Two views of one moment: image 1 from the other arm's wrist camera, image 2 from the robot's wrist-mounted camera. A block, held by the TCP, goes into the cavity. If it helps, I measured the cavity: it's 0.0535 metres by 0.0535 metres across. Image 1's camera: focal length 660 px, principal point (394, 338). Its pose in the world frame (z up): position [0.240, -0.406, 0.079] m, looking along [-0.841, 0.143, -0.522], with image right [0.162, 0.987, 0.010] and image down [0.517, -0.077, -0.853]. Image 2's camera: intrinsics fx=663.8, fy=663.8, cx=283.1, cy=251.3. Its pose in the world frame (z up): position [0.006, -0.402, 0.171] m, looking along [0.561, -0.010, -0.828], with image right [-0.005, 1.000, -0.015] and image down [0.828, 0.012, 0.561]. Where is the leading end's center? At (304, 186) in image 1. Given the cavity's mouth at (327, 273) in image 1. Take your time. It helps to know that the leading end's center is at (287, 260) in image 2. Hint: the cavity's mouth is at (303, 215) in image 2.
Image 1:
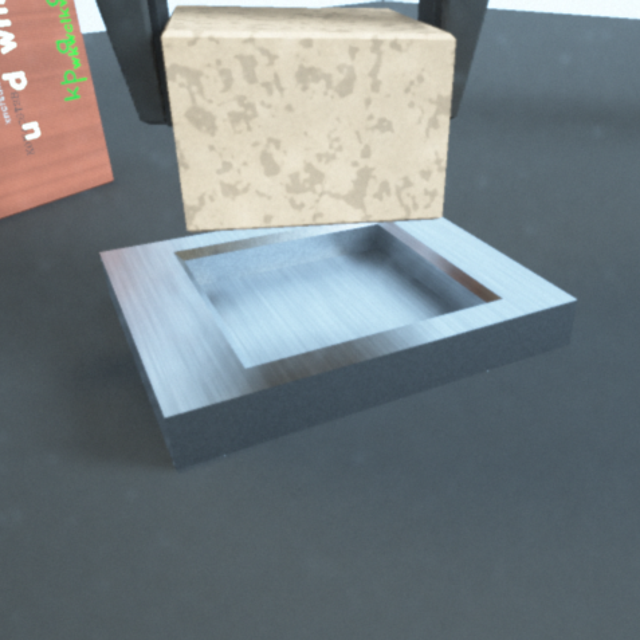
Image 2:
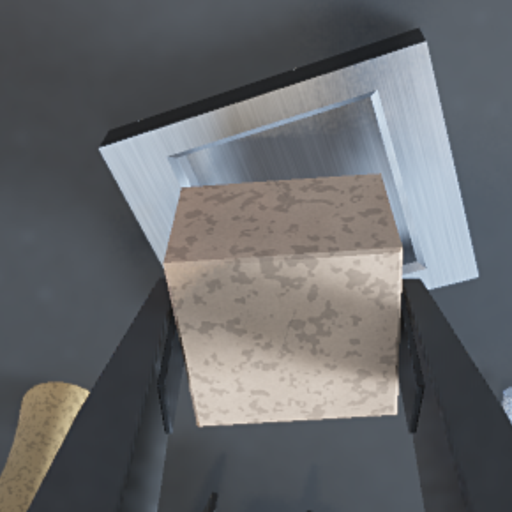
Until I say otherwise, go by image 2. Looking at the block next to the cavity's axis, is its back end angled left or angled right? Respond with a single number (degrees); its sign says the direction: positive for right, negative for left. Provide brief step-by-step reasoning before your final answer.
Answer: Leading end at (287, 260)
30 mm back along its center line: (290, 339)
If it were straight, that would be at (286, 340)
The difference has a component of 4.0 px right
At about 4.63 px/mm, that's 4.0 / 4.63 = 0.9 mm
Its back end leans asin(0.9 / 30) = 2° that way, so its leading end points left
Answer: +2

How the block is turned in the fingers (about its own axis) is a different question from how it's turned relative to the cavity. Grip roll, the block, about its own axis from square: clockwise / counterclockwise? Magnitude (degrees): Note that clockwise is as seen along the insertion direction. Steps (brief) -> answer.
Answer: Across its leading end, its midline runs from (199, 266) to (376, 254)
Square in the fingers, that would run from (198, 261) to (376, 260)
So it's rolled about 4° counterclockwise
Answer: 4° counterclockwise

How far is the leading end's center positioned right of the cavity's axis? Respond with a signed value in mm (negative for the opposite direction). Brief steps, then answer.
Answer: Leading end at (287, 260), cavity at (303, 215)
Gap along the axis ≈ 21.1 mm
Pushed straight in, it lands at (288, 217)
Its miss has a component of 14.7 px left
Scale that way ≈ 3.58 px/mm
Offset = 14.7 / 3.58 = 4.1 mm
Answer: -4.1

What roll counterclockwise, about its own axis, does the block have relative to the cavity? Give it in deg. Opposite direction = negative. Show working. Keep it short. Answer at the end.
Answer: Across its leading end, its midline runs from (199, 266) to (376, 254)
Matched to the cavity, that would run from (205, 284) to (373, 235)
So it's rolled about 15° clockwise
Answer: -15

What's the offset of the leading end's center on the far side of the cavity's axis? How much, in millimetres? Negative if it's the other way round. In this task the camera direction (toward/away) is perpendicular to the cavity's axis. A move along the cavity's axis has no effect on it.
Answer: +0.6

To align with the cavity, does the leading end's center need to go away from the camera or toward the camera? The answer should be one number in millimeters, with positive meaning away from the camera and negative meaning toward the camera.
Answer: -0.6
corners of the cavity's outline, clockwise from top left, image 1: (183, 253), (377, 216), (490, 297), (252, 360)
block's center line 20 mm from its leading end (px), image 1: (301, 87)
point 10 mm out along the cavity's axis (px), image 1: (325, 233)
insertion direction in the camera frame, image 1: [-0.01, 0.85, 0.52]
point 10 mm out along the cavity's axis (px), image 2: (303, 235)
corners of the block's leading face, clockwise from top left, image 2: (185, 188), (377, 174), (376, 323), (210, 333)
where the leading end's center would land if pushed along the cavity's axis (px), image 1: (310, 276)
